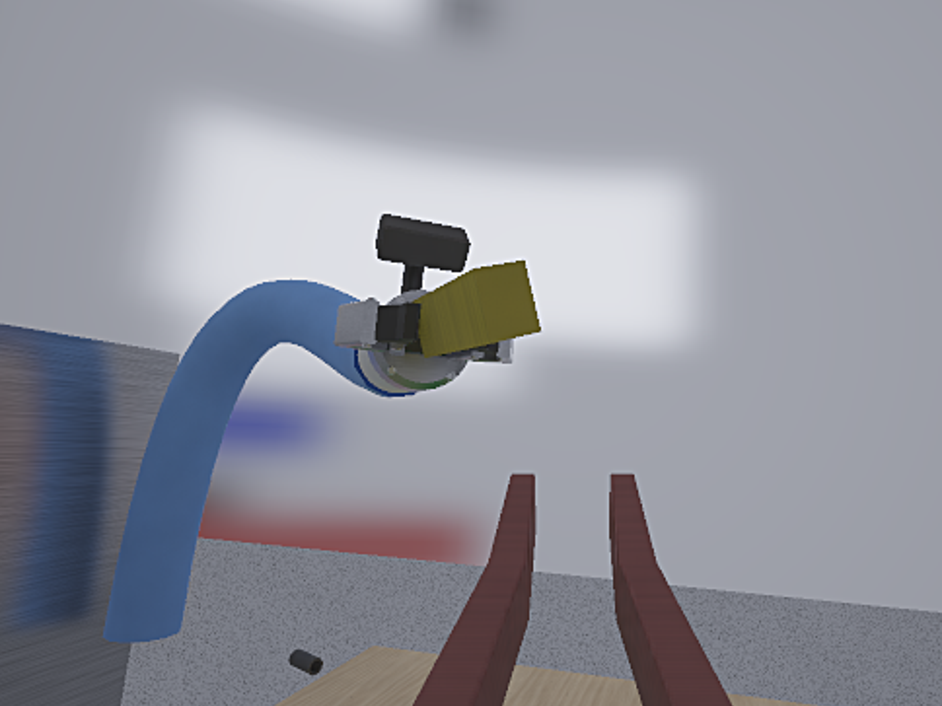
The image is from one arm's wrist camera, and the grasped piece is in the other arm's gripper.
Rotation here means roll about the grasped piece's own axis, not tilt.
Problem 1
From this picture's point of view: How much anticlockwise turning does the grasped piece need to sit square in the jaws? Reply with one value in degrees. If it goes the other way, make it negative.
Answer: -19
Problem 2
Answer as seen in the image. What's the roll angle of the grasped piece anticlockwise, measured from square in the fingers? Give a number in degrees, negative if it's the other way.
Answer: +19
